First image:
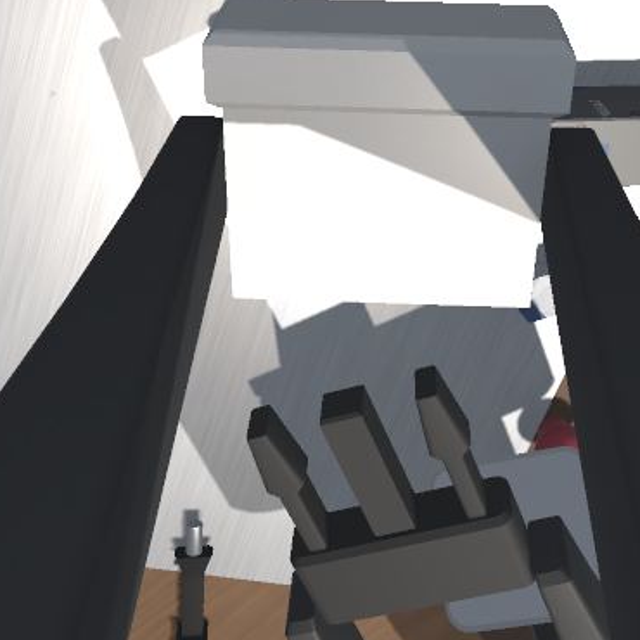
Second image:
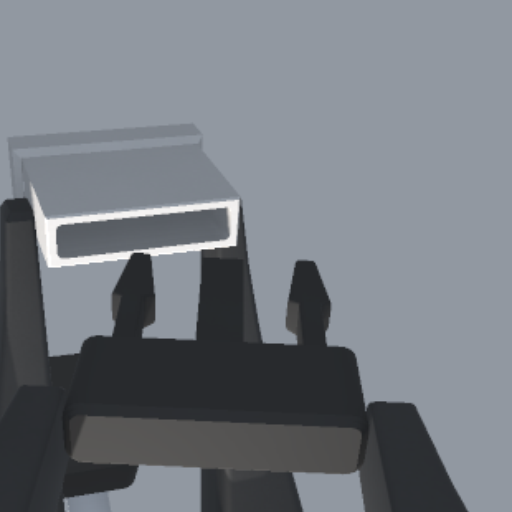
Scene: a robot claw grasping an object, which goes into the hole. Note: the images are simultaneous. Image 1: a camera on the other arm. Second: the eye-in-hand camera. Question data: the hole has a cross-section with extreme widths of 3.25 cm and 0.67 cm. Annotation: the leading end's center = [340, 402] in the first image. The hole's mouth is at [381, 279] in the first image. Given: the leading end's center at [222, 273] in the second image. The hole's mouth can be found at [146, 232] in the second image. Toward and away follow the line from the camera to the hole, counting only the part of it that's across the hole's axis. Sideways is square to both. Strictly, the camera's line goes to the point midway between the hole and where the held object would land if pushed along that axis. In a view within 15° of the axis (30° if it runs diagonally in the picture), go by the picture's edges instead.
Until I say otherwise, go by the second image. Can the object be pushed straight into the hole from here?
No. Swing the object's tail end 17° to the right and 11° away from the viewer, pivoting on its leading end. Shift the object 0.007 m to the left and 0.002 m away from the viewer. Then push it straight in.

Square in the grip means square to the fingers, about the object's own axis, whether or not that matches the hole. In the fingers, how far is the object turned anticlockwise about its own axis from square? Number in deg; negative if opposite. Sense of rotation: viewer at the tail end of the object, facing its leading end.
0

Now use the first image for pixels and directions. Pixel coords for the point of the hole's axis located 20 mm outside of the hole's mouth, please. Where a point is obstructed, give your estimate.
[377, 399]

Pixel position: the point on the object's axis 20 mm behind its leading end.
[386, 495]

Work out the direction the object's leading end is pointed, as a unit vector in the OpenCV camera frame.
[-0.33, -0.85, -0.41]

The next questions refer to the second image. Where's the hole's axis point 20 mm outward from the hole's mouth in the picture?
[178, 287]

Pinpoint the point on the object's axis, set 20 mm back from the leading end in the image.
[219, 344]

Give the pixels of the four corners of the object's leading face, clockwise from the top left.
[130, 252], [316, 260], [312, 294], [131, 286]

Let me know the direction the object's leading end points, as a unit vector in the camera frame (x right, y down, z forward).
[0.03, -0.57, 0.82]

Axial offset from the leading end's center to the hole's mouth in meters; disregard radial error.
0.026 m

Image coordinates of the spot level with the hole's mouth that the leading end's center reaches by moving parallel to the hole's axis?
[175, 203]

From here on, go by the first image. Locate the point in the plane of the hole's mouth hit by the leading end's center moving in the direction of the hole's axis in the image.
[341, 253]

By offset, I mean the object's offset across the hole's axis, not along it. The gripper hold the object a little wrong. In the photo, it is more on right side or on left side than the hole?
Left side

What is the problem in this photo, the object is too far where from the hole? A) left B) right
A
